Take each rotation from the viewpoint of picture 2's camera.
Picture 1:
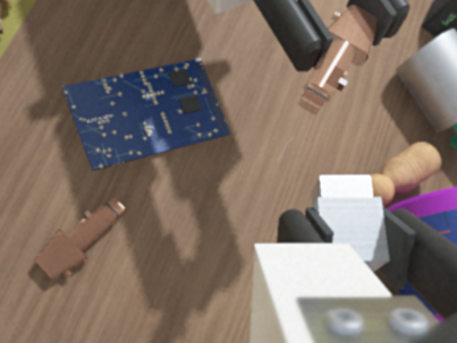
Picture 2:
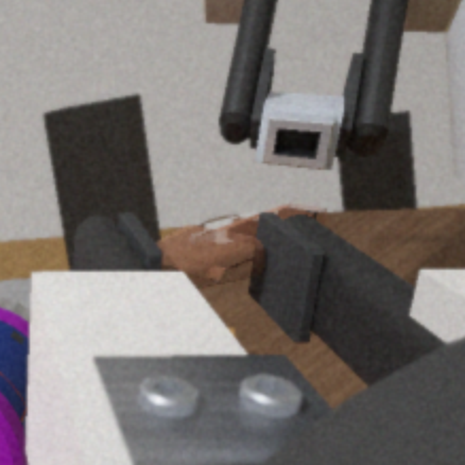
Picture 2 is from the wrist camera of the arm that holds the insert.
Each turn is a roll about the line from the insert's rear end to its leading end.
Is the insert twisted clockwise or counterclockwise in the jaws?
Counterclockwise
